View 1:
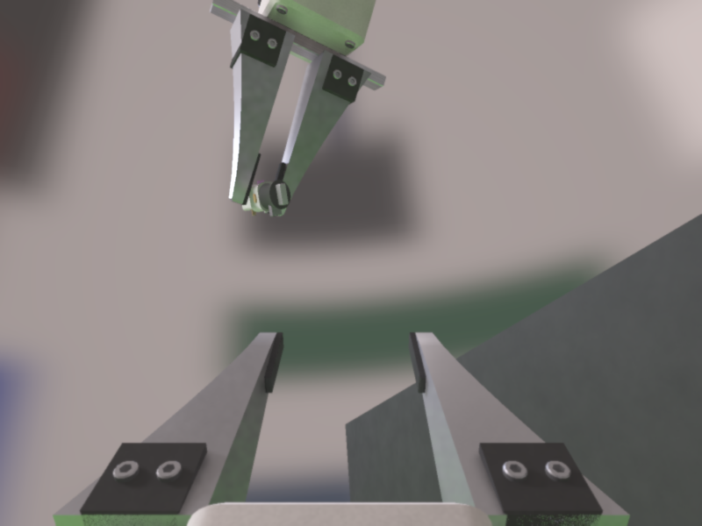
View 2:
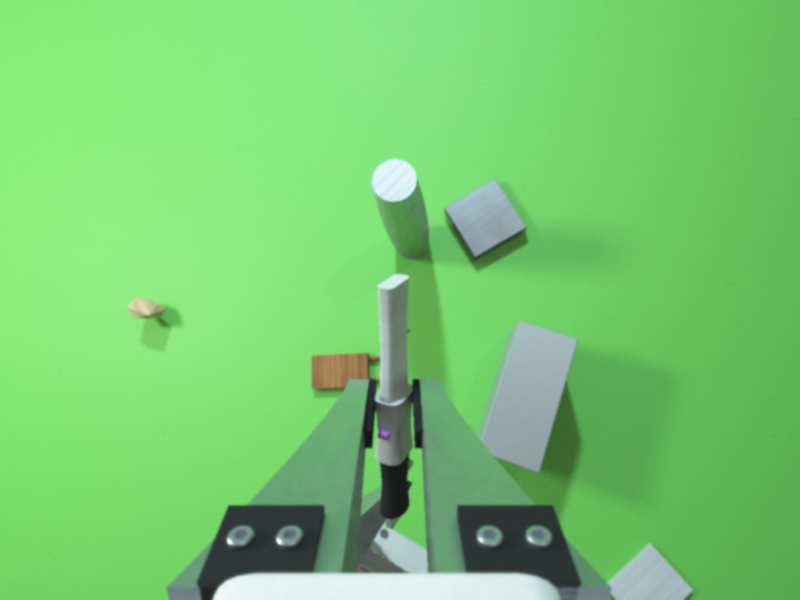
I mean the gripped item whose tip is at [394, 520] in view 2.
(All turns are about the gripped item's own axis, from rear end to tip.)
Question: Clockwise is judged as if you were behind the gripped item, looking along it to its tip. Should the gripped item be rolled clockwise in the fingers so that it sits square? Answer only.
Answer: no
